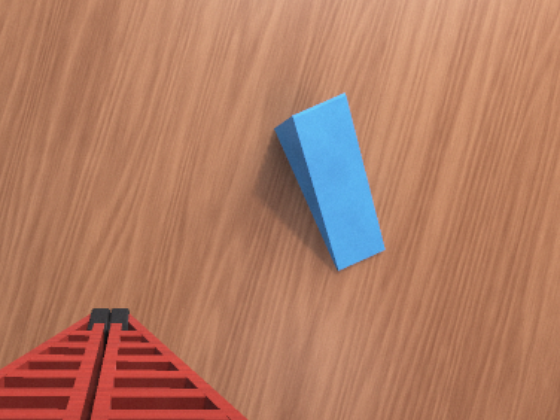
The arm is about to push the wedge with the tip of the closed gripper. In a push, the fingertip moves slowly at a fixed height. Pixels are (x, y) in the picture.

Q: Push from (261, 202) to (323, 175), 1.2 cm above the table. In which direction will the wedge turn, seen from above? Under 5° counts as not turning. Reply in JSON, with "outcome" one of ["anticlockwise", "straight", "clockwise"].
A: {"outcome": "anticlockwise"}
